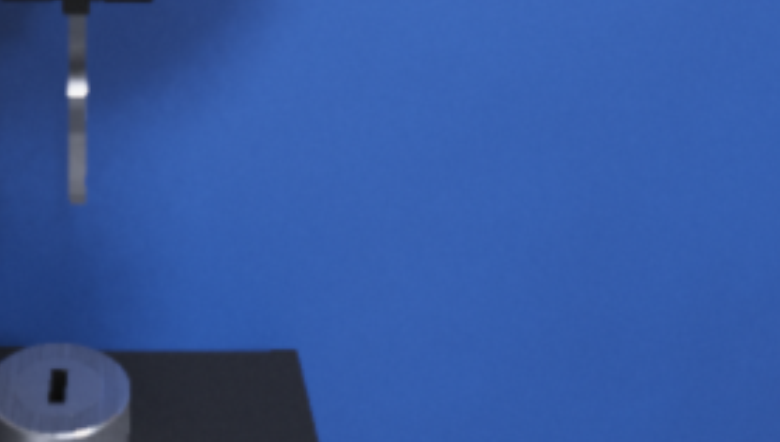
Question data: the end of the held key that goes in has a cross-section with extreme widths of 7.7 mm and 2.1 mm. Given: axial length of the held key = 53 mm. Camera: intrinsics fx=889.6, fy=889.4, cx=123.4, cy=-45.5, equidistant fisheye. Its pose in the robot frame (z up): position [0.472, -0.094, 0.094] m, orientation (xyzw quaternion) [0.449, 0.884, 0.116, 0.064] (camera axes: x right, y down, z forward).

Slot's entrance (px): (58, 386)
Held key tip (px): (77, 200)
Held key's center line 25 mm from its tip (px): (77, 34)
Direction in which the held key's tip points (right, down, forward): [-0.02, 0.96, 0.26]
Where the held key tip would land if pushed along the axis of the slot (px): (79, 377)
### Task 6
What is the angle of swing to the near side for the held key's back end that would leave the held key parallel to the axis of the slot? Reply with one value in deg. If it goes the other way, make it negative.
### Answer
0.0
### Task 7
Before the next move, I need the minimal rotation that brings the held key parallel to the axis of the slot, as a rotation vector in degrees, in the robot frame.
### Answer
[0, 0, 0]
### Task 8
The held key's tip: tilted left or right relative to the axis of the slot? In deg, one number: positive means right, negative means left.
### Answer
0.0
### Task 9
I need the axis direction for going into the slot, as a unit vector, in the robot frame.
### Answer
[0.82, 0.57, 0.00]
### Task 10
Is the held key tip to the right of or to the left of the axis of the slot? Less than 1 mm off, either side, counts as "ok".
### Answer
Right
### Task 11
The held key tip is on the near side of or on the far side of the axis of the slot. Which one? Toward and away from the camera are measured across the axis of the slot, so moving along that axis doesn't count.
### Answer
Far side
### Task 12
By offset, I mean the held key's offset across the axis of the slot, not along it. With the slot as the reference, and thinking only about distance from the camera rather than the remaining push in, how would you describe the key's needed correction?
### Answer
Closer to the camera
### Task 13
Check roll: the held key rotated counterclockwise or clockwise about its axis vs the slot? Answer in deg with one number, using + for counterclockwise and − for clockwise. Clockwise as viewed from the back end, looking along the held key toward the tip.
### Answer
2.5
